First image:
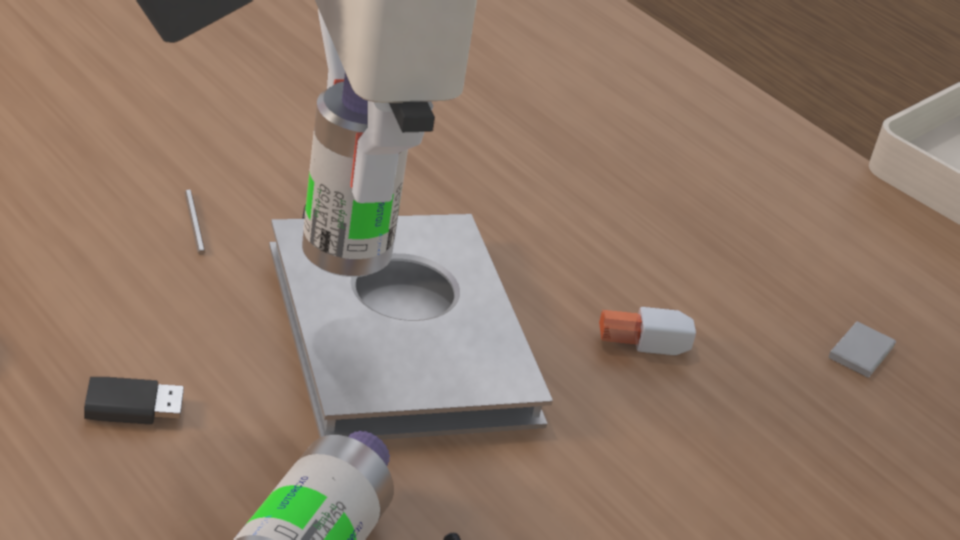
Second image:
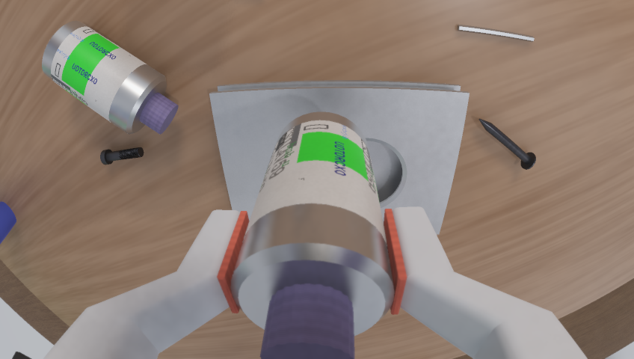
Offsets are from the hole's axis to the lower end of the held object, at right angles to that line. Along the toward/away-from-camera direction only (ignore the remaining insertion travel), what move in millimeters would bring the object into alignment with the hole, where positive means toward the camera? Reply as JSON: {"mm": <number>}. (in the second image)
{"mm": -32}
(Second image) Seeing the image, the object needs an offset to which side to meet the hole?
The right
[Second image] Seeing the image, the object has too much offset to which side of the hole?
The left
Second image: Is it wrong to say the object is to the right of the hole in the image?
Yes
